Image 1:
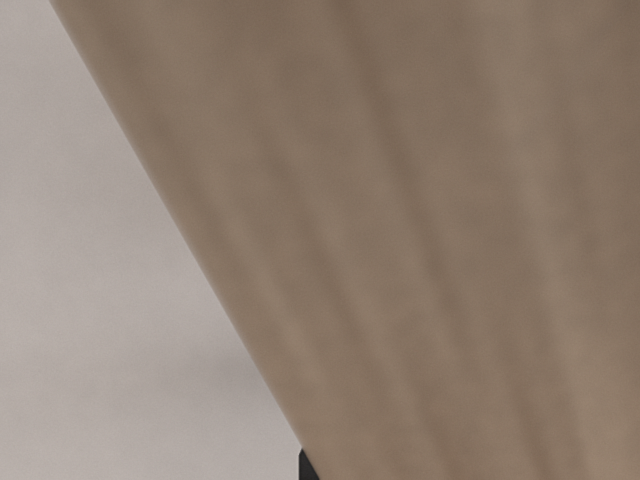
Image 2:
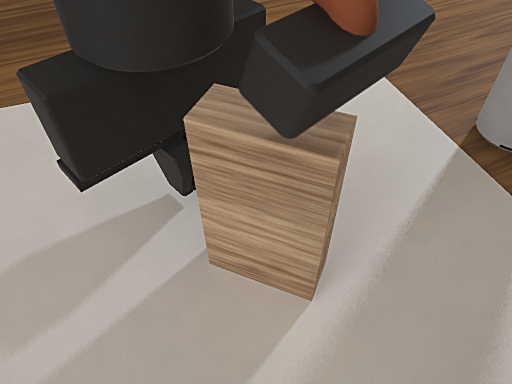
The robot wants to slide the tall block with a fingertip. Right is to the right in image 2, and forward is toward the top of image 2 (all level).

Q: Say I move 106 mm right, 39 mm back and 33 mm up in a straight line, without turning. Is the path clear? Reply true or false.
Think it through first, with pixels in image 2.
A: Path of the gripper's tip: [185, 184] to [378, 192]
Height above the table: 8 mm to 41 mm
After 22 mm, a finger hits the tall block at [221, 154].
Answer: false
